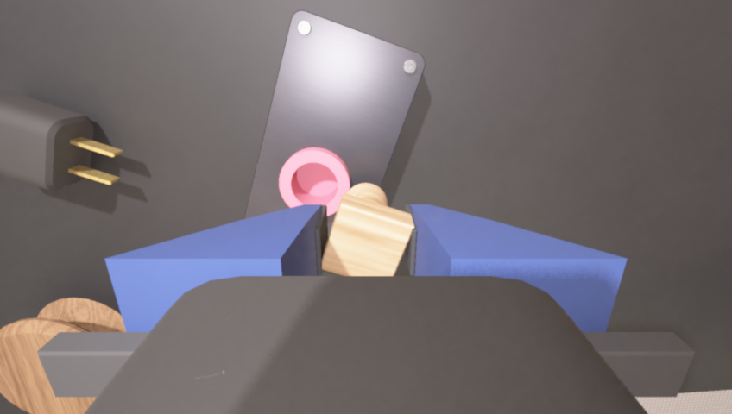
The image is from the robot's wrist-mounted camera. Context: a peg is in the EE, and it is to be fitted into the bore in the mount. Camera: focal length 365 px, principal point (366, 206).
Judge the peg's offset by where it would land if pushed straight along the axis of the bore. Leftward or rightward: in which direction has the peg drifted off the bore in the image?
Rightward

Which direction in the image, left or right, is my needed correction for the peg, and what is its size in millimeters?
Left, 21.5 mm

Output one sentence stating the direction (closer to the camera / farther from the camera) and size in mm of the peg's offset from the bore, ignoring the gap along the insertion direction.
The peg is 1.4 mm farther from the camera.

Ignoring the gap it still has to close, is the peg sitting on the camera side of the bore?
No
